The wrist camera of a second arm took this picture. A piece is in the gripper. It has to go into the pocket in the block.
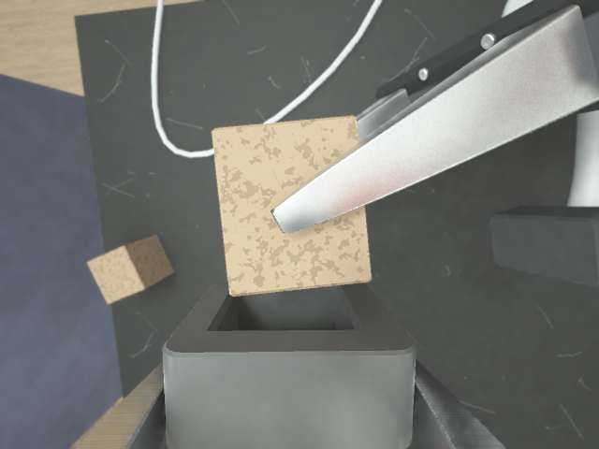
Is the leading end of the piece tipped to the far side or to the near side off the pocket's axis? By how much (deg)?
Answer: near side, 4°
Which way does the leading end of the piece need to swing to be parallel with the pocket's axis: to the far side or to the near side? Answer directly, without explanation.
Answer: far side
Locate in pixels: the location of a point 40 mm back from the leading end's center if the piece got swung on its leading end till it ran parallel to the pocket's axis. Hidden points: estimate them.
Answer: [299, 163]
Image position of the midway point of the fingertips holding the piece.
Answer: [261, 215]
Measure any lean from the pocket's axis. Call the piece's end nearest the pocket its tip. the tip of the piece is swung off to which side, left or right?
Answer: right
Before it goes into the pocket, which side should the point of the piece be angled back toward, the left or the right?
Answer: It should be angled back toward the left.
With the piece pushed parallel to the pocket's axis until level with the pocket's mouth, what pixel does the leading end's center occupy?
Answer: [298, 307]
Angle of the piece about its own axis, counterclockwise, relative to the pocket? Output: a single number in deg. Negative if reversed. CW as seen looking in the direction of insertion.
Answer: 0
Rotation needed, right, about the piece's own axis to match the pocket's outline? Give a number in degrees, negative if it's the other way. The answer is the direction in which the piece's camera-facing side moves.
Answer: 0
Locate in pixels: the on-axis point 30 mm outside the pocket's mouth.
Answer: [286, 223]
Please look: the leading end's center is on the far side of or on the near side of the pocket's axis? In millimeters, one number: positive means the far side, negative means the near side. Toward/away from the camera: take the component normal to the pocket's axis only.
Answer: -4.9
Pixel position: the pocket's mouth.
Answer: [286, 302]
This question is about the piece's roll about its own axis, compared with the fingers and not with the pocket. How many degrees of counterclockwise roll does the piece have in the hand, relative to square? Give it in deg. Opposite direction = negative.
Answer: -14
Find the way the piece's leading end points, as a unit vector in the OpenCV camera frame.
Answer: [0.10, 0.99, 0.04]
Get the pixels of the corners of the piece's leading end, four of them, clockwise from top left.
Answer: [249, 271], [344, 261], [367, 282], [233, 296]
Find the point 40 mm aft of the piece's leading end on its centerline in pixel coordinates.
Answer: [287, 164]
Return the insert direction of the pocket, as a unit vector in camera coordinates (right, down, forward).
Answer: [0.00, 0.99, 0.11]
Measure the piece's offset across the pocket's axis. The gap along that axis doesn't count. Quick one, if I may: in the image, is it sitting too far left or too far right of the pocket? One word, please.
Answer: right
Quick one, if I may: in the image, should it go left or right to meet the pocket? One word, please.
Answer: left
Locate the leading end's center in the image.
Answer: [299, 276]
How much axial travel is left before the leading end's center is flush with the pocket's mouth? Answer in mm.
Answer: 11.6 mm
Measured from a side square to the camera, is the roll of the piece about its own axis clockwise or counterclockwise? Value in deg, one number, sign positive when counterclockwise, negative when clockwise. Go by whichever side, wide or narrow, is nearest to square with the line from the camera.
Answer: 1
